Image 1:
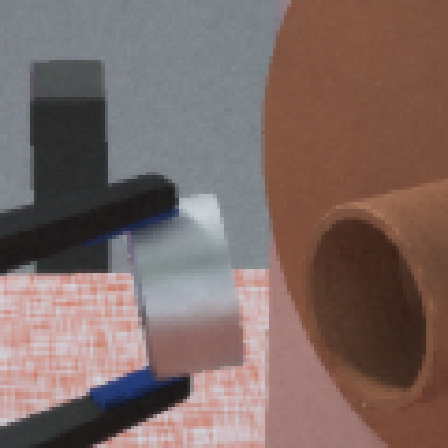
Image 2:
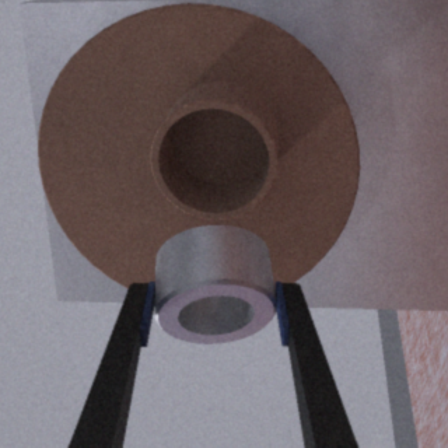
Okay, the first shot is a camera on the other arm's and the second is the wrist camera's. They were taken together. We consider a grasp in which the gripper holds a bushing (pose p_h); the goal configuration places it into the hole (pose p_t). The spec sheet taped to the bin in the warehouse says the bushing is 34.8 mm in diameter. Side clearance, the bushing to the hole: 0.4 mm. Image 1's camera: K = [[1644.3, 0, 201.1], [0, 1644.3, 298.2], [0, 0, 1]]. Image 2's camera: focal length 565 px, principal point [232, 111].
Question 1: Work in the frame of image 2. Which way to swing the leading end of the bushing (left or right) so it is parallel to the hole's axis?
right

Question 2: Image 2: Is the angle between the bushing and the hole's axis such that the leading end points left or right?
left

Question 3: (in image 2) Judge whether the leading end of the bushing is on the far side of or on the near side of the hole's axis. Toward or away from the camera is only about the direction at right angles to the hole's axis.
far side

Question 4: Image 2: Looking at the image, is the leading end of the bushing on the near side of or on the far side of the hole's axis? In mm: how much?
26 mm to the far side

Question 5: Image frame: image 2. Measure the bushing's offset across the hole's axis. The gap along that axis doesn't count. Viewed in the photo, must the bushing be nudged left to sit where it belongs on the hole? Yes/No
Yes

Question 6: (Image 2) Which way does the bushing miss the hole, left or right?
right

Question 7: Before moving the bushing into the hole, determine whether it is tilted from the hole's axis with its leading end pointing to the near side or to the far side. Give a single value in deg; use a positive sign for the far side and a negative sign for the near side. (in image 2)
-23

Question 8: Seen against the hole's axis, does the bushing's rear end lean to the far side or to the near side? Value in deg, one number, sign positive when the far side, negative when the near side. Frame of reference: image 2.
23
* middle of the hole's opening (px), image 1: [365, 309]
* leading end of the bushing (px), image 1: [227, 278]
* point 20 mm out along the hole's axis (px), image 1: [280, 334]
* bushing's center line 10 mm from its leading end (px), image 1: [178, 287]
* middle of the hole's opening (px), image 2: [213, 162]
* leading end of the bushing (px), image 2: [212, 260]
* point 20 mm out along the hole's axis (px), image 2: [205, 188]
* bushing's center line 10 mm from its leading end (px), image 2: [214, 289]
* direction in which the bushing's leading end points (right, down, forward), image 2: [-0.08, -0.66, 0.75]
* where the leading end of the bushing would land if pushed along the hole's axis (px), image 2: [217, 237]
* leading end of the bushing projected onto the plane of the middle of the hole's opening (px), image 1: [285, 263]
